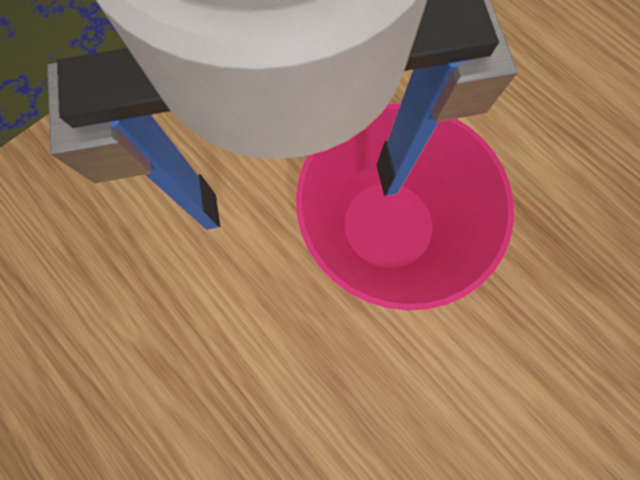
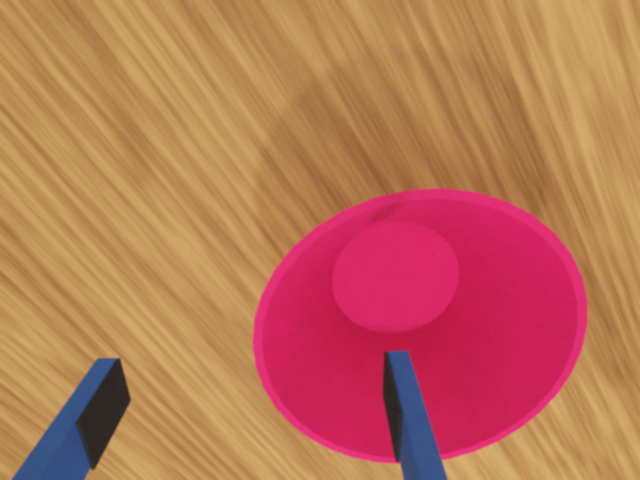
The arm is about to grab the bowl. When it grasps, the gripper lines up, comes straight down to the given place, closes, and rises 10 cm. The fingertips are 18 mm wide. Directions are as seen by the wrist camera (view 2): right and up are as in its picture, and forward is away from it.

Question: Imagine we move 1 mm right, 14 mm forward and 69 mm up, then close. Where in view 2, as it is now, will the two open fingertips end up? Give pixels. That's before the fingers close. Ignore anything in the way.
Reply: [145, 175] and [379, 169]

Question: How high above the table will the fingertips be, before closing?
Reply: 36 mm

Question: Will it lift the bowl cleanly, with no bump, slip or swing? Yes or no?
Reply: No

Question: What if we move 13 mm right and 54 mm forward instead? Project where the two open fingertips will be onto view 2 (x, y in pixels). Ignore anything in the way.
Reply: [209, 340] and [395, 336]

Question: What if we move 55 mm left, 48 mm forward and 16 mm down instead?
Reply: [49, 380] and [241, 375]
